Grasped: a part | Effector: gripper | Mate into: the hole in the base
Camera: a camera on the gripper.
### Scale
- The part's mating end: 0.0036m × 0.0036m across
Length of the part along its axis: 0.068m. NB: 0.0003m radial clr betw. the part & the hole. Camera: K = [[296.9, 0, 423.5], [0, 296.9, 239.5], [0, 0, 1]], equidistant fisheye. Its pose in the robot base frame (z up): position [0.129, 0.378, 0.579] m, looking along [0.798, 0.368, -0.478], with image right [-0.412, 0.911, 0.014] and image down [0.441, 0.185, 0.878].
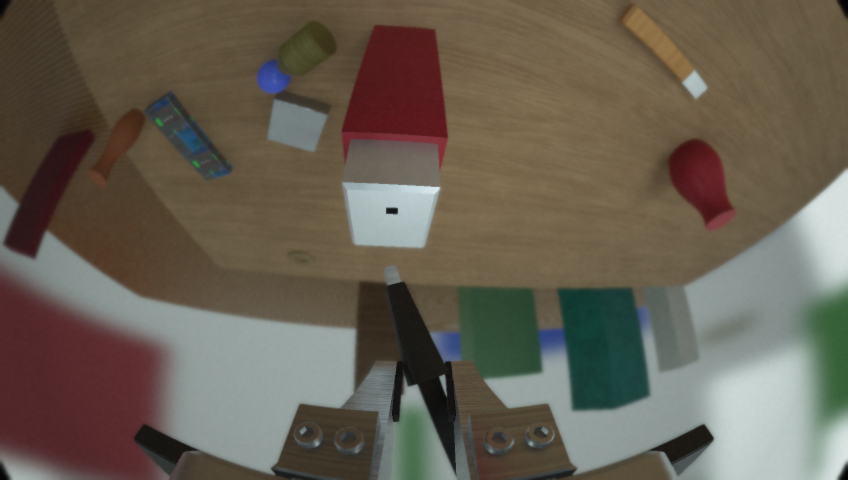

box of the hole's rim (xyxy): [386, 207, 398, 214]
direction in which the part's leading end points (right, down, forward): [-0.33, -0.84, 0.42]
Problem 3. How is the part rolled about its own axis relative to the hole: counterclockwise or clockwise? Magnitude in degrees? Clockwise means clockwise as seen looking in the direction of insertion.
Hard to tell from this view: somewhere between 37° clockwise and 3° counterclockwise. A closer look or another angle would help.
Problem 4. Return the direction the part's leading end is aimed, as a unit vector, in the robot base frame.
[0.10, -0.30, -0.95]
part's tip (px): [389, 268]
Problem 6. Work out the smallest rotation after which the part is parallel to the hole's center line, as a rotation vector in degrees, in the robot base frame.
[18, 6, 0]
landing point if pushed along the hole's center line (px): [391, 212]
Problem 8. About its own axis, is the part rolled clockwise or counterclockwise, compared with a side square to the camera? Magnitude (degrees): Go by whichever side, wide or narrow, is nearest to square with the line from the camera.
Unclear from this view: probably between 29° clockwise and 11° counterclockwise. I'd look again from closer, or from another side.
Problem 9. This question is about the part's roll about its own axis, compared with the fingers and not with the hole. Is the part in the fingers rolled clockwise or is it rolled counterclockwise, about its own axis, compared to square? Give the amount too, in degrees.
Hard to tell from this view: probably between 45° clockwise and 5° clockwise. I'd look again from closer, or from another side.
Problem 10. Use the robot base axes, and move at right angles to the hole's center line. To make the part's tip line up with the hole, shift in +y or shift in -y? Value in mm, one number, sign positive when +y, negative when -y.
-0.3
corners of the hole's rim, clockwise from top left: [386, 207], [398, 207], [397, 214], [386, 213]
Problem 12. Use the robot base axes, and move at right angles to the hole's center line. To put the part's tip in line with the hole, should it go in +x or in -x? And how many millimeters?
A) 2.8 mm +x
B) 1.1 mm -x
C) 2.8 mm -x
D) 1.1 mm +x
B
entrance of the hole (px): [392, 210]
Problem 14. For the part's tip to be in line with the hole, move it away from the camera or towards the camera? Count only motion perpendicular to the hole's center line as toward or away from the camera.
towards
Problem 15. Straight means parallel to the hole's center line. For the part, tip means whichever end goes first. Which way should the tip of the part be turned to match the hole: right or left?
Right
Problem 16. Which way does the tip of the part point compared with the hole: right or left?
Left
